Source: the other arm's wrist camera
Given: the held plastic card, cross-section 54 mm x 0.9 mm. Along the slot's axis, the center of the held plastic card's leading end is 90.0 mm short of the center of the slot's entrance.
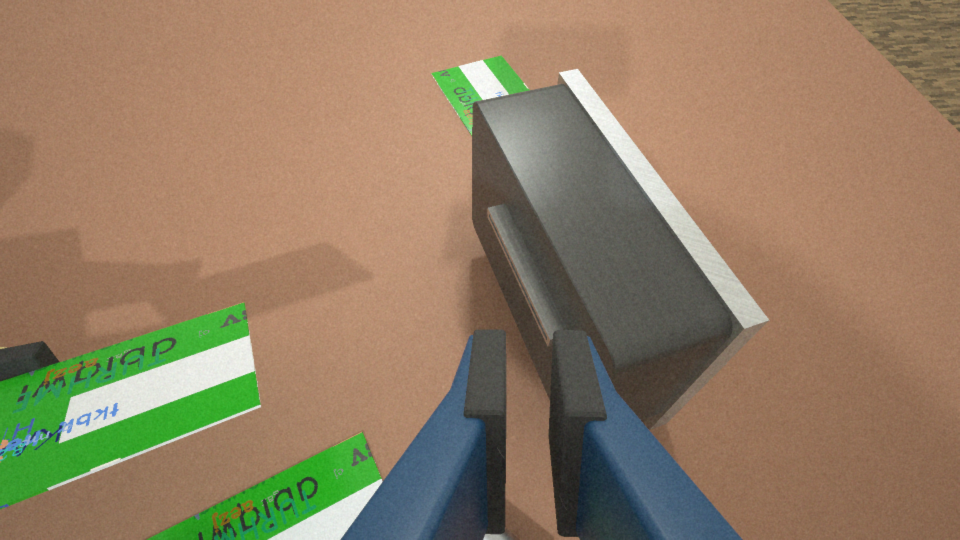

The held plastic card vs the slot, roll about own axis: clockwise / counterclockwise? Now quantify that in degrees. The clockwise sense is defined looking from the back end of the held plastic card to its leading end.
21° counterclockwise

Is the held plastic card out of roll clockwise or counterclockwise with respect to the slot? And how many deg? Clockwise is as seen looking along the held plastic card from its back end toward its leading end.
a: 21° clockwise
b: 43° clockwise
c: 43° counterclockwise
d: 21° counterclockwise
d
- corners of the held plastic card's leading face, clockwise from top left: (244, 303), (245, 305), (260, 403), (259, 401)
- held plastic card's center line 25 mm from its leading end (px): (166, 378)
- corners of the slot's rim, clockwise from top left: (489, 214), (546, 336), (545, 338), (489, 218)
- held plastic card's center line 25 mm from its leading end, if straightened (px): (168, 371)
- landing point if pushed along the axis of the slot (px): (513, 274)
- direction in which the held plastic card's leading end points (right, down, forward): [0.89, -0.32, 0.31]
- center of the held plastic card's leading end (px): (251, 347)

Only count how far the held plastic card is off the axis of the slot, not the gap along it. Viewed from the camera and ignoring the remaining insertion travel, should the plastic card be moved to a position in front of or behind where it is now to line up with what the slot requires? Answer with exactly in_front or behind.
in_front

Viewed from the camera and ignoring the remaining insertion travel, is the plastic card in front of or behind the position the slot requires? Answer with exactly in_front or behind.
behind

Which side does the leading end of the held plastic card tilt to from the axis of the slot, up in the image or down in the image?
up
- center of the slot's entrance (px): (515, 272)

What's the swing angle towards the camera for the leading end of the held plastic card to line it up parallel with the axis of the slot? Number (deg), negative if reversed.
7

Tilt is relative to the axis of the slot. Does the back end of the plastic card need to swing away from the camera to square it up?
Yes
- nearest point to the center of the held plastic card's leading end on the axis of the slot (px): (248, 346)
